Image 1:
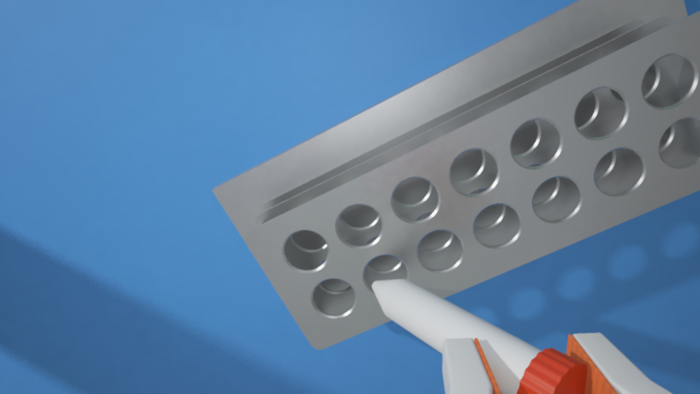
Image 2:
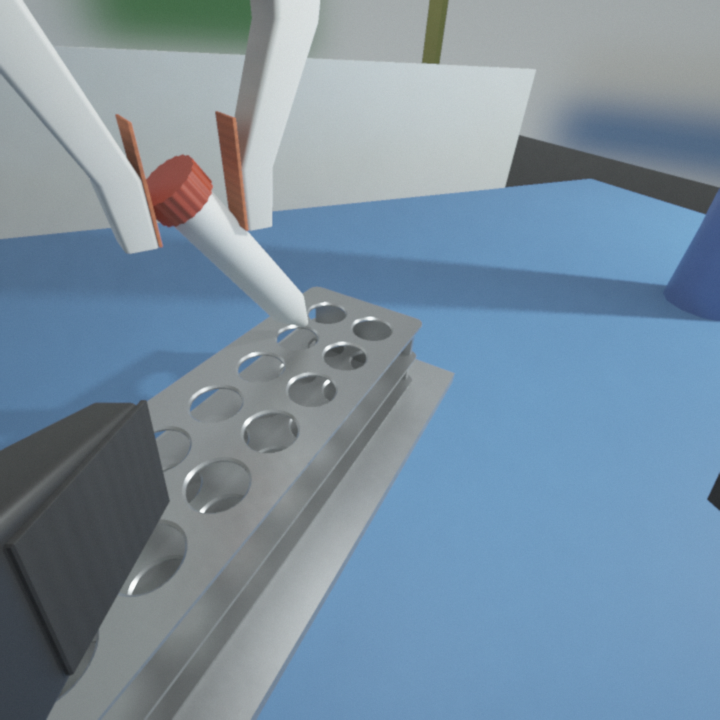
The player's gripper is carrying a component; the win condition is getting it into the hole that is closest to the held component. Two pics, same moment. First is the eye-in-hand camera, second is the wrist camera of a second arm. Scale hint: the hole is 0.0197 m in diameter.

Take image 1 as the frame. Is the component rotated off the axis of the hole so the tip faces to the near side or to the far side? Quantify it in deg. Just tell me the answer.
0°

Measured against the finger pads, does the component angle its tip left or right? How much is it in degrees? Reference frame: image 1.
35° left
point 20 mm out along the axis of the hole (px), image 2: [295, 300]
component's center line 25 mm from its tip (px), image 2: [275, 294]
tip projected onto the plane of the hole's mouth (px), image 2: [304, 332]

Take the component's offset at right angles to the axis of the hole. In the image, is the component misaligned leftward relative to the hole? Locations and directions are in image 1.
Yes

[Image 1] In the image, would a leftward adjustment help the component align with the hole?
No
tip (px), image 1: [375, 285]
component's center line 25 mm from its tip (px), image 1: [414, 308]
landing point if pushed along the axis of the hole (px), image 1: [375, 279]

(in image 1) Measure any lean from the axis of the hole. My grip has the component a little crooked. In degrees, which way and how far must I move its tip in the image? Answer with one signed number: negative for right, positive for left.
-35°
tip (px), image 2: [304, 323]
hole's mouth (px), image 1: [386, 275]
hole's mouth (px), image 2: [297, 337]
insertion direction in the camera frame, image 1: [0.01, -0.32, 0.95]
